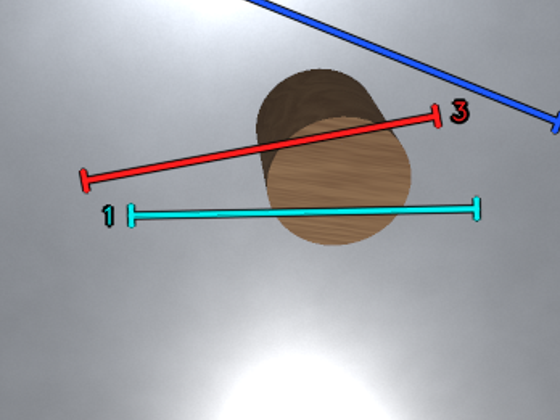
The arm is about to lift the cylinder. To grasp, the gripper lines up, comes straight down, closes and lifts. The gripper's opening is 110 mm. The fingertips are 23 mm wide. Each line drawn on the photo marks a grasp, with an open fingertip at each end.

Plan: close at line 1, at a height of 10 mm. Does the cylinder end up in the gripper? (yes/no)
no
